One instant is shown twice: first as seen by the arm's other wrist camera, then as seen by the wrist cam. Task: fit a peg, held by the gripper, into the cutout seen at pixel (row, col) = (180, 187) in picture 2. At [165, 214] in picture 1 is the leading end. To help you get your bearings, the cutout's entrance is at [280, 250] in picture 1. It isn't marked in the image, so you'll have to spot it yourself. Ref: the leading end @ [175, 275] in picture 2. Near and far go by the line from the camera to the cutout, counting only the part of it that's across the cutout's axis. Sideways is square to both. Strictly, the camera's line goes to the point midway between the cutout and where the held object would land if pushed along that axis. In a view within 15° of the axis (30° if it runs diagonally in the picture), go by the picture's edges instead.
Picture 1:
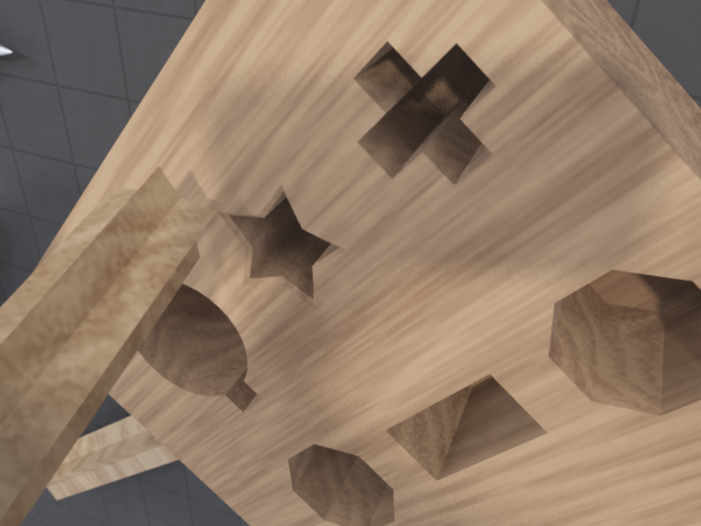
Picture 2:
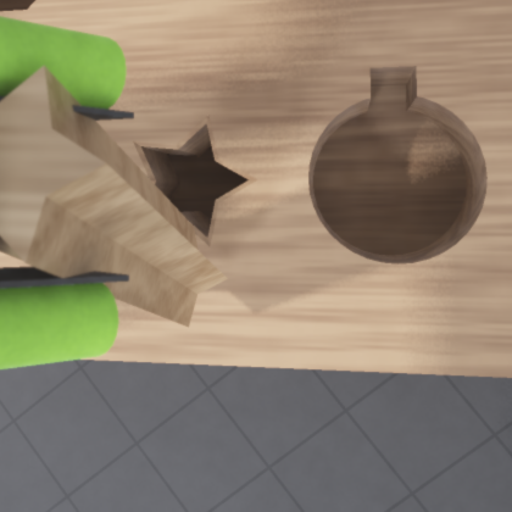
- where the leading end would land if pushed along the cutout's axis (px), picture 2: [187, 270]
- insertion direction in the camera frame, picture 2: [0.26, 0.06, 0.96]

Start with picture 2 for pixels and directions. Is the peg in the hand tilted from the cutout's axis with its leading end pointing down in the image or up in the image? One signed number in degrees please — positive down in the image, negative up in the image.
10.6
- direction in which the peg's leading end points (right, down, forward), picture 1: [0.25, -0.63, 0.74]
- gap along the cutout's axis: 13.4 mm

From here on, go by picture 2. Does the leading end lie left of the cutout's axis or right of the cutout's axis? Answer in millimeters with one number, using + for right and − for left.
-0.1
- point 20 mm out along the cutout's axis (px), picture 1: [219, 313]

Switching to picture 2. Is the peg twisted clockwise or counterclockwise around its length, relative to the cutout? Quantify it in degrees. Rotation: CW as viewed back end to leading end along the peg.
clockwise, 2.1°

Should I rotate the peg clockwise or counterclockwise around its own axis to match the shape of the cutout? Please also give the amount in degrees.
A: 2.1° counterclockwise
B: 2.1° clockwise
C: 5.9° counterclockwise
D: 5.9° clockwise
A
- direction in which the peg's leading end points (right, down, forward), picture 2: [0.26, 0.24, 0.94]
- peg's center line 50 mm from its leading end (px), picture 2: [108, 231]
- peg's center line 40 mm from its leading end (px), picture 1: [7, 413]
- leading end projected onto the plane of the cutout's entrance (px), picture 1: [211, 180]

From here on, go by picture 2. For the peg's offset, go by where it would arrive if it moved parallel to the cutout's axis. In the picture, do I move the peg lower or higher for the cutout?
Move it higher in the picture.

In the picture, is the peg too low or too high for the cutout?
It's too low in the picture.
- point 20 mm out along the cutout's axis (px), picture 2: [169, 177]

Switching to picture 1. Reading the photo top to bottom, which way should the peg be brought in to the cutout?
Toward the bottom

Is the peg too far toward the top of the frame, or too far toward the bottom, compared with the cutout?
Too far toward the top
